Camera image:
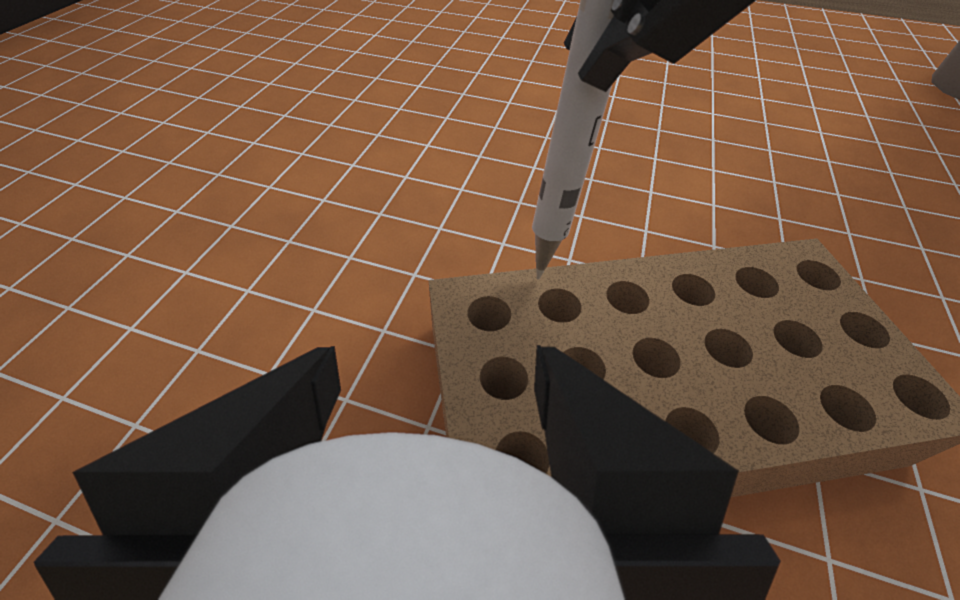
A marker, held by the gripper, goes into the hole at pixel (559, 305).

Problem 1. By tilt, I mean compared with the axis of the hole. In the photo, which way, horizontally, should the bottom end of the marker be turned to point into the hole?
Right
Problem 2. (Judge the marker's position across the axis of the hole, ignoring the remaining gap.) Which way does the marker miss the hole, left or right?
left
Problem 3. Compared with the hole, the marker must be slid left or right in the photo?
Right
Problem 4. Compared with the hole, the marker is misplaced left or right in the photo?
Left
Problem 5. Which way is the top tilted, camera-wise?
Away from the camera.
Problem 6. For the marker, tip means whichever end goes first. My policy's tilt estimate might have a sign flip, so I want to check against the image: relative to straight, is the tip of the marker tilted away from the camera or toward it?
The tip is tilted toward the camera.
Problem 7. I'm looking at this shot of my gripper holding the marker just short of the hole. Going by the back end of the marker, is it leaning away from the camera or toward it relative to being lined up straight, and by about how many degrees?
Away from the camera, 5°
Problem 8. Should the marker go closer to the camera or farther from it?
Closer
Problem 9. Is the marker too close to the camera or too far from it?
Too far
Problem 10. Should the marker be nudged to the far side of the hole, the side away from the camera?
No
